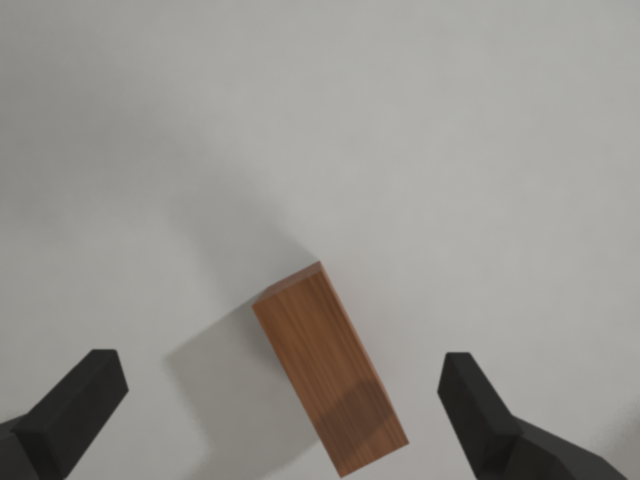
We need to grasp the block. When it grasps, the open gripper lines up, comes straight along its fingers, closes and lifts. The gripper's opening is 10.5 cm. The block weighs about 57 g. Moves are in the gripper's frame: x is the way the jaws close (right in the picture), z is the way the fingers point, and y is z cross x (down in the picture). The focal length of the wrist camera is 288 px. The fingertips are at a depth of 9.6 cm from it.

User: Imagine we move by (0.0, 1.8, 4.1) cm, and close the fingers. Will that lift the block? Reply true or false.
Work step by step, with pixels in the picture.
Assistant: Open fingertips: (184, 332) and (399, 334)
Their height above the table: 1.2 cm
Way in: clear.
The fingers overlap it by 3.3 cm from their tips.
Width at the pads: 3.8 cm
Once gripped, the pads press on it head-on.
Weight: about 57 g
Center of mass: (328, 353)
The pads can hold that.
Answer: true

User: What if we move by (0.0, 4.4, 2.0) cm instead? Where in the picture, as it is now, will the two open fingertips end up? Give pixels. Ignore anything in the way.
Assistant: (174, 410) and (406, 411)

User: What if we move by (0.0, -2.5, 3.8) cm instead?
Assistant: (167, 252) and (414, 255)
